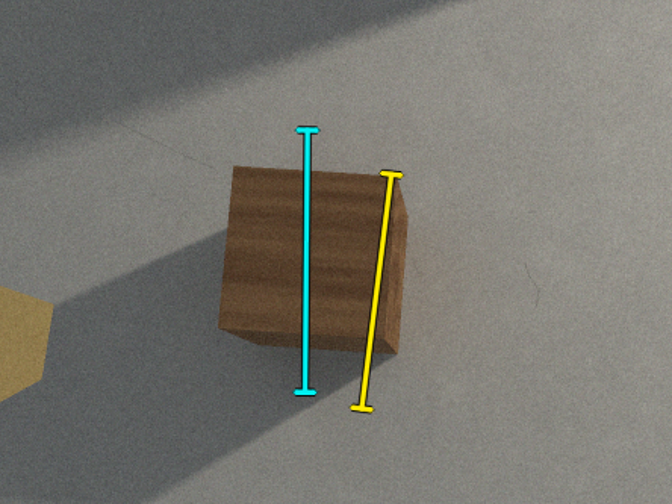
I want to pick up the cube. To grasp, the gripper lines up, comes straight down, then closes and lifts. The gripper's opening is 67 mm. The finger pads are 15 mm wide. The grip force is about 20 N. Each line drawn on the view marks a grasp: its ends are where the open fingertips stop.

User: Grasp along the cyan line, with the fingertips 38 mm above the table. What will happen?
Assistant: It's held firmly, and lifts cleanly.
